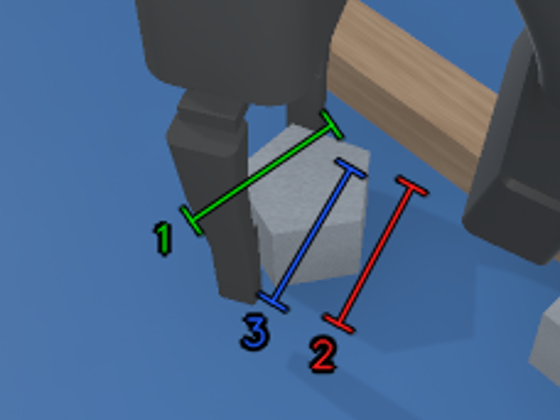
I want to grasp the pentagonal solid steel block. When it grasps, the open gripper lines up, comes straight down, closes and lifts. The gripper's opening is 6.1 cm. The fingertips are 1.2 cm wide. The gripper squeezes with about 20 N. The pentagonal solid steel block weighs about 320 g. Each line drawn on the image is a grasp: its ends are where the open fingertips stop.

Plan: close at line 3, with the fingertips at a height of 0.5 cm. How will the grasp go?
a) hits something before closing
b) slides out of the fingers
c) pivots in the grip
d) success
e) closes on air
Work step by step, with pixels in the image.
Open fingertips: [272, 302] and [350, 168]
Way in: clear.
The fingers overlap it by 2.6 cm from their tips.
Width at the pads: 4.3 cm
Once gripped, the pads press on it head-on.
Weight: about 320 g
Center of mass: [305, 207], 0.4 cm horizontally from the middle of where it's gripped
The pads can hold that.
Answer: d
